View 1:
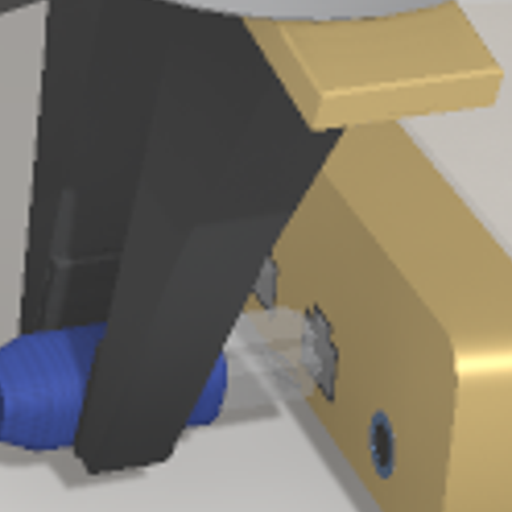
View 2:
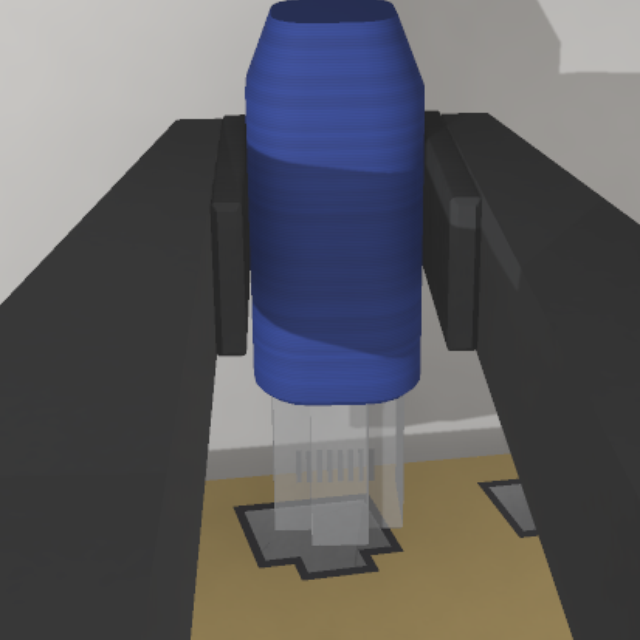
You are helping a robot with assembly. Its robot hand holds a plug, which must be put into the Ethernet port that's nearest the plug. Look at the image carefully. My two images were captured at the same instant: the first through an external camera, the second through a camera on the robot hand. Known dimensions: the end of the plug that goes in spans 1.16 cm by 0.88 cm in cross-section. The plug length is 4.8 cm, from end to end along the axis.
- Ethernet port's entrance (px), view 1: [319, 355]
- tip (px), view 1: [301, 351]
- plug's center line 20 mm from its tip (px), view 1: [171, 371]
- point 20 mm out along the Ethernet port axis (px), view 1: [183, 366]
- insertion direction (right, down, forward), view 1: [0.98, -0.08, 0.19]
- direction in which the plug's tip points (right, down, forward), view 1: [0.94, -0.14, 0.29]
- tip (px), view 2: [337, 507]
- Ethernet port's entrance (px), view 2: [316, 528]
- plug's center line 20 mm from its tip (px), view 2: [335, 315]
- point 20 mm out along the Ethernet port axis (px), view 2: [341, 334]
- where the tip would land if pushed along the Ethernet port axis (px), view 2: [334, 526]
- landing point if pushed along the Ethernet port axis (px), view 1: [315, 349]

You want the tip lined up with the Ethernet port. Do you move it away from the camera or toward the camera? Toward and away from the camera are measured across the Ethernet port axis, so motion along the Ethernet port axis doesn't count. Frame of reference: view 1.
toward

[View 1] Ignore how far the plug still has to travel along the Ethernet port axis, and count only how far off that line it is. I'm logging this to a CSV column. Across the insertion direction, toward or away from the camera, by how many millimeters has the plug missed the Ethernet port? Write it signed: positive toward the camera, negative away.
-1.6

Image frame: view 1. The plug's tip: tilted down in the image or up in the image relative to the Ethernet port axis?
up

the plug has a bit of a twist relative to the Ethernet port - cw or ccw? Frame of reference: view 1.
cw

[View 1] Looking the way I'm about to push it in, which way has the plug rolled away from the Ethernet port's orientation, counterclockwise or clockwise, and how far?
Clockwise, 17°.

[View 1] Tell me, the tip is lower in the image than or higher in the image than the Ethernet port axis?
higher

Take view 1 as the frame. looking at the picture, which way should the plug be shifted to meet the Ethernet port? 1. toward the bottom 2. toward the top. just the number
1

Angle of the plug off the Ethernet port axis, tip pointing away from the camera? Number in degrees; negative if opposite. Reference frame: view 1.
6

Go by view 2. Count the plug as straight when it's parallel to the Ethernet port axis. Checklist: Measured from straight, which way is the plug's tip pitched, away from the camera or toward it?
The tip is pitched 3° away from the camera.
